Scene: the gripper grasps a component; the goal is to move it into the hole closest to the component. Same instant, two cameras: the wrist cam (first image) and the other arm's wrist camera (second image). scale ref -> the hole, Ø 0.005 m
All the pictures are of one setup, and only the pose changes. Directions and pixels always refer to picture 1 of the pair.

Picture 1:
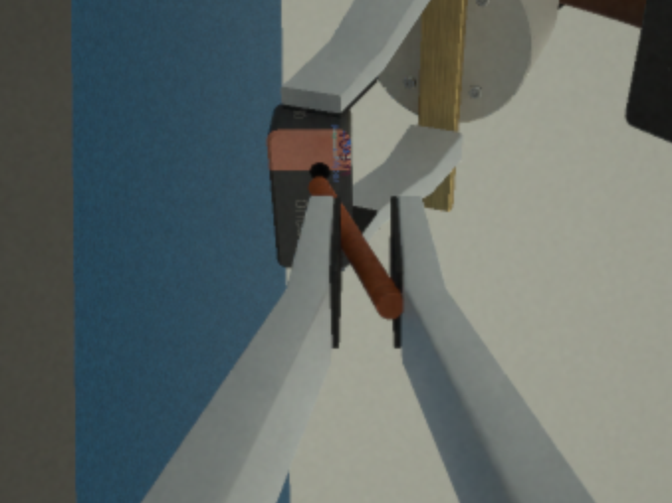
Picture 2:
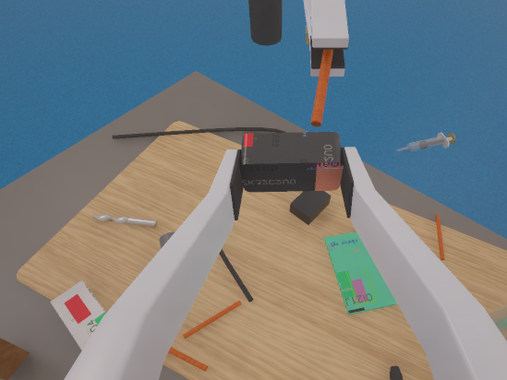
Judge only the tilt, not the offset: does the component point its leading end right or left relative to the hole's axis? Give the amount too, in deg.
12° left
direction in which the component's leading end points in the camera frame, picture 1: [-0.23, -0.40, 0.89]
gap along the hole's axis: 10 mm

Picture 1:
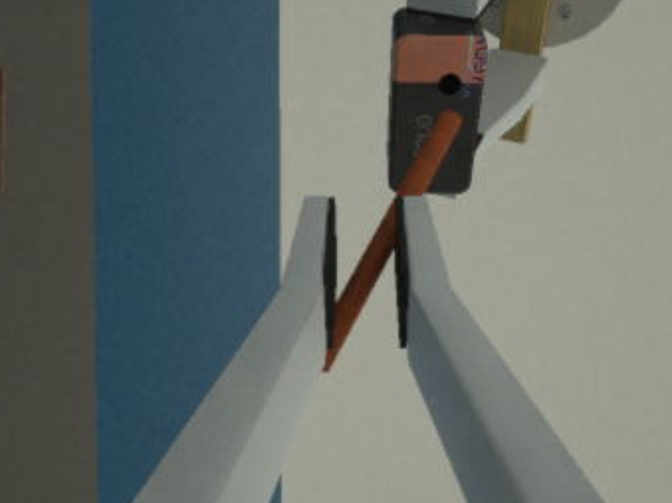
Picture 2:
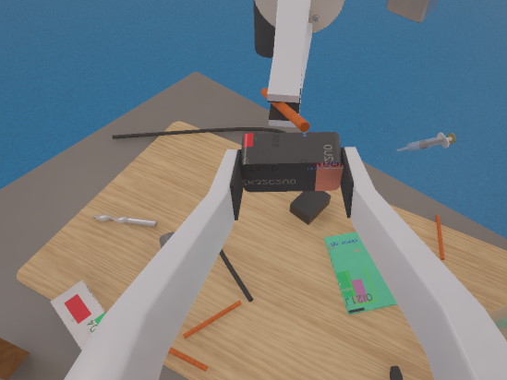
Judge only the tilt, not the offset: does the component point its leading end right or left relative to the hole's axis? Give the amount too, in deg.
30° right
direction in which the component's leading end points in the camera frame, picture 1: [0.43, -0.79, 0.44]
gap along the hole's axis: 9 mm

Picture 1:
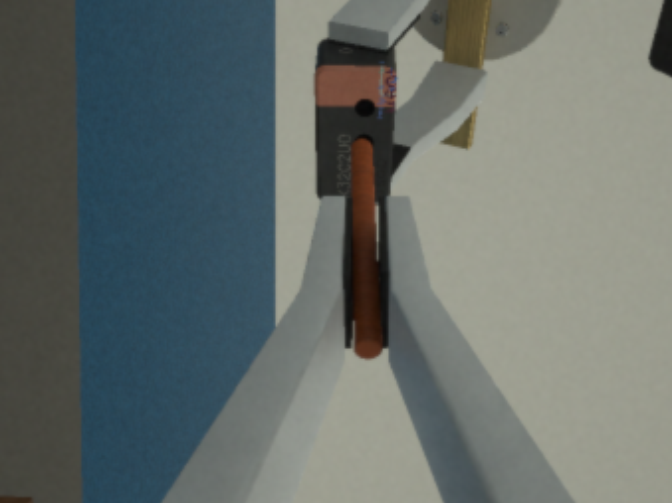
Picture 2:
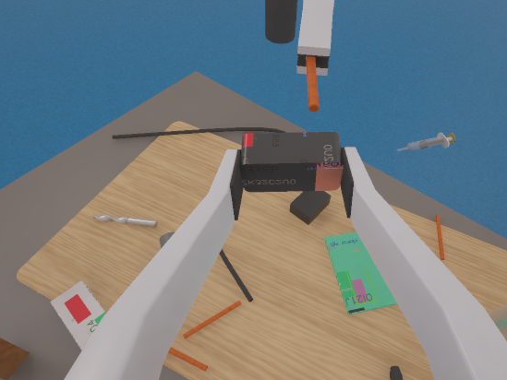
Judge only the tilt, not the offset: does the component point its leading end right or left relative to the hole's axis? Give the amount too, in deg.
1° left
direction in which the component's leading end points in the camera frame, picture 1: [-0.02, -0.65, 0.76]
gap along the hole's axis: 20 mm

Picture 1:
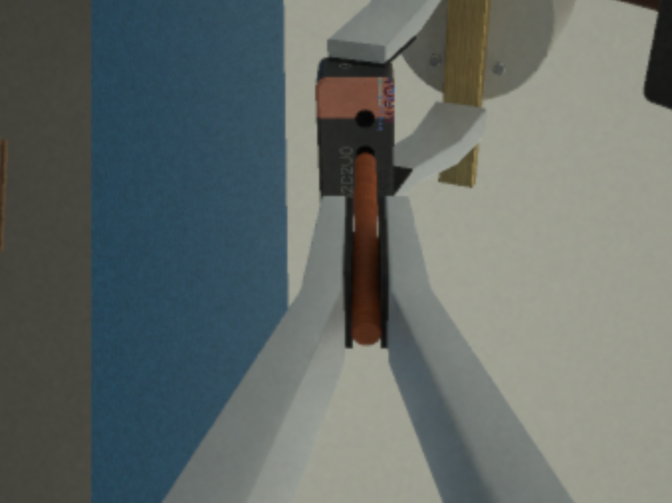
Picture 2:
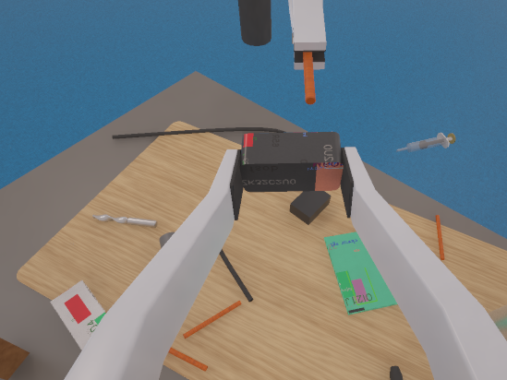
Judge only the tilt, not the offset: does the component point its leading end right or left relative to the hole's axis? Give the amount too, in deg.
0°
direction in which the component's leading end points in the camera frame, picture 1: [0.00, -0.56, 0.83]
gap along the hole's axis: 24 mm
